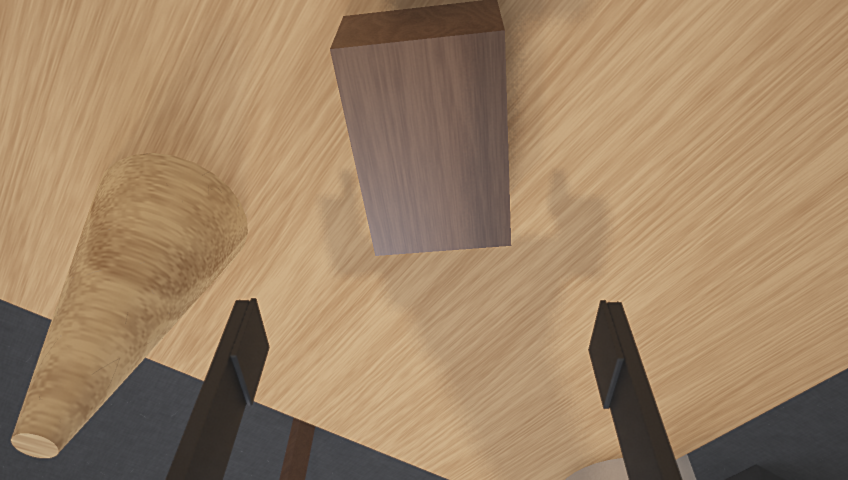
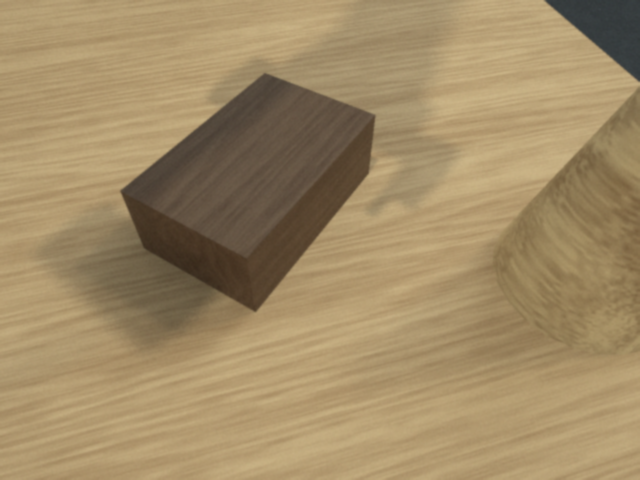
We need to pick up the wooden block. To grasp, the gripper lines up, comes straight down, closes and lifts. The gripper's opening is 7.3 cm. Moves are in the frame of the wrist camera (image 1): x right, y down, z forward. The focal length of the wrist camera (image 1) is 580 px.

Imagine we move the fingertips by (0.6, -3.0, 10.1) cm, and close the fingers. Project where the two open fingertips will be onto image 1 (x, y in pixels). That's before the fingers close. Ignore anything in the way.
(348, 209) and (532, 210)

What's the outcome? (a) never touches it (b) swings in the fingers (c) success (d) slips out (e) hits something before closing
c

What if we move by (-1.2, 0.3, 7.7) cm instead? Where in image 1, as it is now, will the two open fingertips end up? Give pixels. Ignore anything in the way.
(290, 301) and (496, 302)

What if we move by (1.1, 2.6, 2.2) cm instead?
(328, 409) and (610, 412)

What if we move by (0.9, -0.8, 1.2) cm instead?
(315, 282) and (616, 284)

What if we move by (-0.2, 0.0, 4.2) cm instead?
(296, 302) and (544, 304)

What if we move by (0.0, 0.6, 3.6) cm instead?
(298, 325) and (556, 327)

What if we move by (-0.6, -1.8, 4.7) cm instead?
(285, 240) and (526, 241)

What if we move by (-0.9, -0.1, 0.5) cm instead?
(230, 316) and (546, 318)
